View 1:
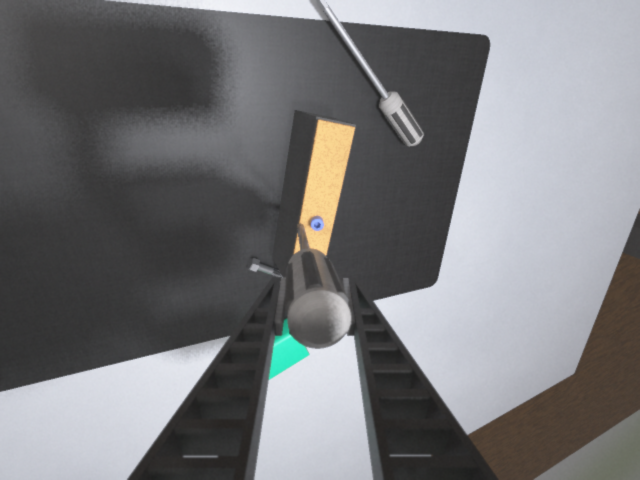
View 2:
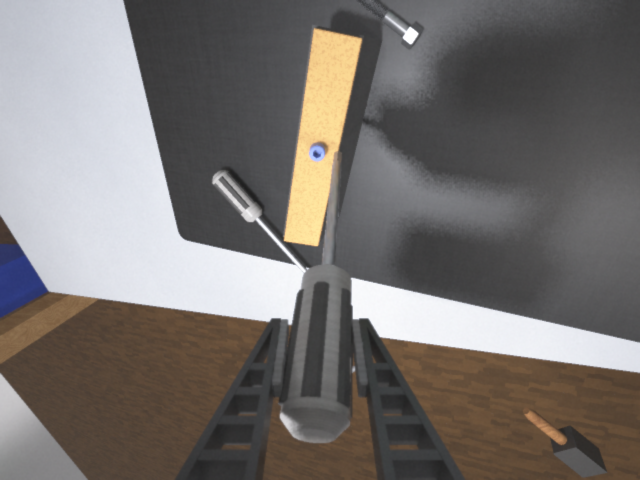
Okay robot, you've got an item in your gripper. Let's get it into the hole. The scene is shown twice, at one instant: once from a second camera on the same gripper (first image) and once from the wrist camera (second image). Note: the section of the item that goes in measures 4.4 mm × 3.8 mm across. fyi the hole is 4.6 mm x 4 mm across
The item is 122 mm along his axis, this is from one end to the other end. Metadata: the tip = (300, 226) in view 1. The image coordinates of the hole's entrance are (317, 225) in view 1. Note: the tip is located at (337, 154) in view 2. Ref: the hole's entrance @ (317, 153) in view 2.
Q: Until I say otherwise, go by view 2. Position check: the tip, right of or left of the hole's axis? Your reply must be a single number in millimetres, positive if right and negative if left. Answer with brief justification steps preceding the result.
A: Tip at (337, 154), hole at (317, 153)
Gap along the axis ≈ 1.4 mm
Pushed straight in, it lands at (337, 153)
Its miss has a component of 20.7 px right
Scale that way ≈ 2.04 px/mm
Offset = 20.7 / 2.04 = 10.1 mm
Answer: 10.1

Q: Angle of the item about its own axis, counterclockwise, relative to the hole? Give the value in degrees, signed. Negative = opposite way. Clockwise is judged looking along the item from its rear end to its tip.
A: 10

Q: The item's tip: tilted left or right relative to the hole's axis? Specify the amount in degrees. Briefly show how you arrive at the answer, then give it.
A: Tip at (337, 154)
50 mm back along its center line: (332, 219)
If it were straight, that would be at (342, 199)
The difference has a component of 10.1 px left
At about 2.74 px/mm, that's 10.1 / 2.74 = 3.7 mm
Its rear end leans asin(3.7 / 50) = 4° that way, so its tip points right
Answer: right, 4°

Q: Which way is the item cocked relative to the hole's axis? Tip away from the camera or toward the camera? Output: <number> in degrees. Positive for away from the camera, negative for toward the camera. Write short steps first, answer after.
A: If it were straight, the item would be seen about 18° from end-on
It's seen about 28° from end-on
Its rear end leans 28 - 18 = 10° away from the camera, so its tip points toward the camera
Answer: -10

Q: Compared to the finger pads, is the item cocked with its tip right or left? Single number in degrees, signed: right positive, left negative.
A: 5

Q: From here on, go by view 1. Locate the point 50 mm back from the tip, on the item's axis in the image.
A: (304, 247)

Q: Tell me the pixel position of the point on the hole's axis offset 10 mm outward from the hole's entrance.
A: (317, 231)

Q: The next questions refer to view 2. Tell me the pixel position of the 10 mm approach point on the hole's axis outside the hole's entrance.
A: (316, 160)

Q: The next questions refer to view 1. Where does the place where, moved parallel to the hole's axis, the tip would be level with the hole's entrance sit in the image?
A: (300, 225)

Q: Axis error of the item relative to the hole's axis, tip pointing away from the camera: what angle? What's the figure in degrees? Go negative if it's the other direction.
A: 10
